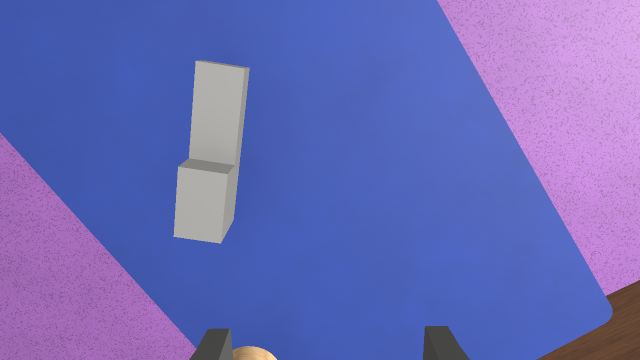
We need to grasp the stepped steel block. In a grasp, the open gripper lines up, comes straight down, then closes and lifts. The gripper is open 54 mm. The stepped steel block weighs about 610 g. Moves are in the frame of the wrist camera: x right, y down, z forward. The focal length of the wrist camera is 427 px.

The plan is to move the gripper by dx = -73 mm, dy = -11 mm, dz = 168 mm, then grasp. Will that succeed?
No.

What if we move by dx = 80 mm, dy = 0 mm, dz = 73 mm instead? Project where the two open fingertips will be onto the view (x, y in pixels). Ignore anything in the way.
[441, 283] and [561, 281]

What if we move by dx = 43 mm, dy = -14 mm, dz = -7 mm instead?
[387, 302] and [592, 299]

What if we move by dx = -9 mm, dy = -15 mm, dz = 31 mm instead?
[224, 269] and [376, 267]

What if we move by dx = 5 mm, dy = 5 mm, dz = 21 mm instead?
[260, 335] and [423, 333]

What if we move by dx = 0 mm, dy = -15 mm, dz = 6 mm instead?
[236, 288] and [418, 286]

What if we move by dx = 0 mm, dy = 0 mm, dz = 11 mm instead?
[238, 332] and [414, 330]
